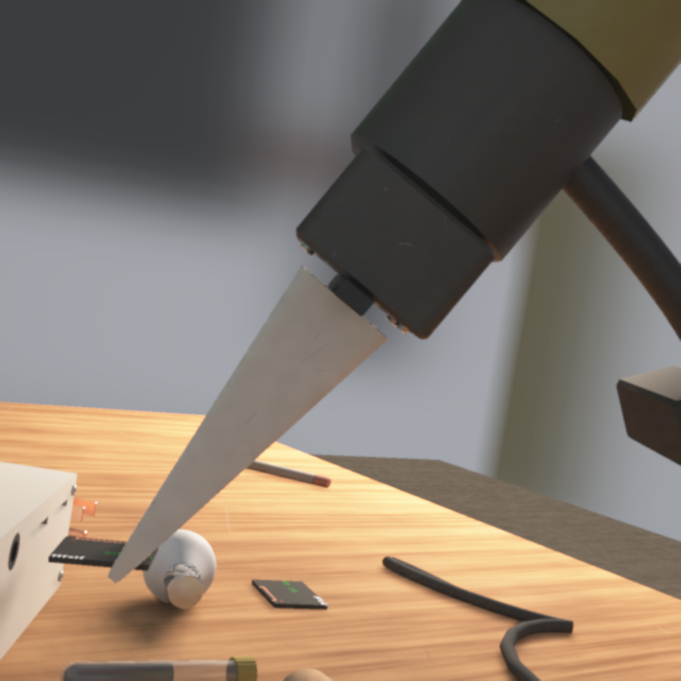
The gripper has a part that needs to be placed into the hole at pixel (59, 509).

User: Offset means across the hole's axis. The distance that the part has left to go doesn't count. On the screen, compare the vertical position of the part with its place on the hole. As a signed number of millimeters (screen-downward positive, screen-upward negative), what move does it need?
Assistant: -14 mm
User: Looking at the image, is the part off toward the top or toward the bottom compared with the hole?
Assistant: It's off toward the bottom of the image.
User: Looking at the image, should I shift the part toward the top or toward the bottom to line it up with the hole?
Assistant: Shift it toward the top of the image.
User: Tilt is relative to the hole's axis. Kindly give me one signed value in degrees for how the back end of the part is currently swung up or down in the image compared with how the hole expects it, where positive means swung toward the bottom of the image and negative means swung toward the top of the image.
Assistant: -4°
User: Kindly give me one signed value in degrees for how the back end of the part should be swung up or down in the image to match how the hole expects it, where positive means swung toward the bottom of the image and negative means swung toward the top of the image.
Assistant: +4°
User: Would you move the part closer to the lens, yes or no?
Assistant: No
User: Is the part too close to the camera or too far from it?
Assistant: Too close
